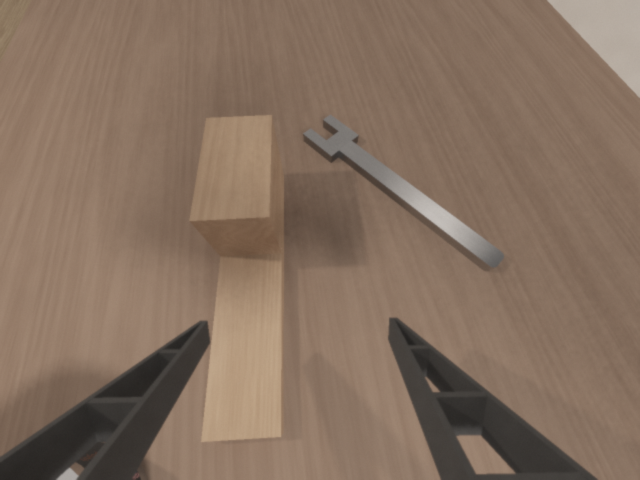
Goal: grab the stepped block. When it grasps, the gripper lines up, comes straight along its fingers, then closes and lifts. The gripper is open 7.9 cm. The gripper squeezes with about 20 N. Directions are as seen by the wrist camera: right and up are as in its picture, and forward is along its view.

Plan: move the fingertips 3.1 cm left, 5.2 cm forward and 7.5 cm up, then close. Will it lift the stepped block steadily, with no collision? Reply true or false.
true

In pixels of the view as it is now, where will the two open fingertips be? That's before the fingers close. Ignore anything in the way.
(192, 184) and (319, 182)

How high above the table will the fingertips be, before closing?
3.5 cm

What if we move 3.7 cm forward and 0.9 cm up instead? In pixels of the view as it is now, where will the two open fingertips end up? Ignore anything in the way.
(234, 294) and (372, 291)
